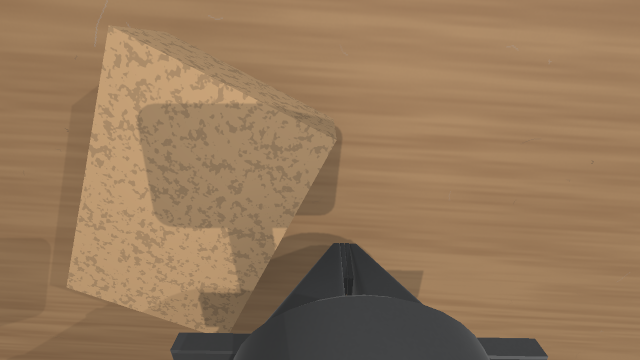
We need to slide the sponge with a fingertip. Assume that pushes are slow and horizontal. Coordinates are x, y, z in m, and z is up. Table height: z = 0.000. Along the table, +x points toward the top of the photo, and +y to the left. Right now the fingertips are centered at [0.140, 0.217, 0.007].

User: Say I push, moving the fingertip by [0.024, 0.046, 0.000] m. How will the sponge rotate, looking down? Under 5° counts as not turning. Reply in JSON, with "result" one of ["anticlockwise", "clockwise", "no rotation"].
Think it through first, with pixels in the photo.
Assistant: The push goes from [344, 251] to [232, 203].
In the photo, it goes mostly left.
The center of mass is at [199, 203]. Projected to the push's height, it's at [206, 194].
The push's line passes through the center of mass.
Pushing left, through the center of mass, slides it with almost no turn.
Answer: {"result": "no rotation"}

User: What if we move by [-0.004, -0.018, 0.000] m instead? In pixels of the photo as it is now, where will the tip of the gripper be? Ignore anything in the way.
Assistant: [383, 257]

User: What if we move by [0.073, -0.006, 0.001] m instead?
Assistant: [371, 78]
